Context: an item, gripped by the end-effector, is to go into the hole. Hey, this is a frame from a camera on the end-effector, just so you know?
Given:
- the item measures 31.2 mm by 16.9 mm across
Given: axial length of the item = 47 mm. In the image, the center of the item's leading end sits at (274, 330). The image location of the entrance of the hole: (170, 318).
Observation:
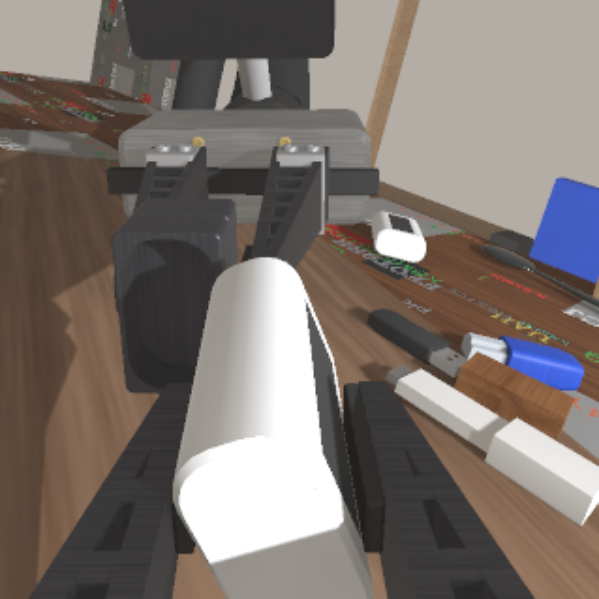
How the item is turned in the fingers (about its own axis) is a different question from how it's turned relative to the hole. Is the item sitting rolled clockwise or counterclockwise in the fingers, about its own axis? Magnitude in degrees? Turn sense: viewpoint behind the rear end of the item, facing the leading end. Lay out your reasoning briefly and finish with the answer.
Across its leading end, its midline runs from (237, 342) to (312, 317)
Square in the fingers, that would run from (234, 330) to (314, 330)
So it's rolled about 20° counterclockwise
So: counterclockwise, 20°
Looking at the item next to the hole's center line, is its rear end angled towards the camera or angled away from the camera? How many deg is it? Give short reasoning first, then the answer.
Leading end at (274, 330)
30 mm back along its center line: (275, 446)
If it were straight, that would be at (260, 438)
The difference has a component of 3.8 px away from the camera
At about 6.0 px/mm, that's 3.8 / 6.0 = 0.6 mm
Its rear end leans asin(0.6 / 30) = 1° that way, so its leading end points towards the camera
So: away, 1°
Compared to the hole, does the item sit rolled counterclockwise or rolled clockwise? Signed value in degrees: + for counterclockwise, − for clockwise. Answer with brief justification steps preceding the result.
Across its leading end, its midline runs from (237, 342) to (312, 317)
Matched to the hole, that would run from (234, 330) to (314, 330)
So it's rolled about 20° counterclockwise
So: 20
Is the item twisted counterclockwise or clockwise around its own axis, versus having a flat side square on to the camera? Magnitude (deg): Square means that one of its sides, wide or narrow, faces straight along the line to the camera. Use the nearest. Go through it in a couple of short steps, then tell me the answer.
Across its leading end, its midline runs from (237, 342) to (312, 317)
Square to the camera, that would run from (234, 330) to (314, 330)
So it's rolled about 21° counterclockwise
So: counterclockwise, 21°
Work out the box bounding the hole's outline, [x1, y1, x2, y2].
[121, 239, 218, 390]
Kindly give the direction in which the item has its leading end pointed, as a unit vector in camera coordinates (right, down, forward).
[0.01, -0.32, 0.95]
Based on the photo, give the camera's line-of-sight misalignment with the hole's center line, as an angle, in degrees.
31°
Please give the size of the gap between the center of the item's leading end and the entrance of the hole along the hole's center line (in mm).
3.1 mm
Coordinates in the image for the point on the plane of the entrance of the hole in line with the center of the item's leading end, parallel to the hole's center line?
(275, 322)
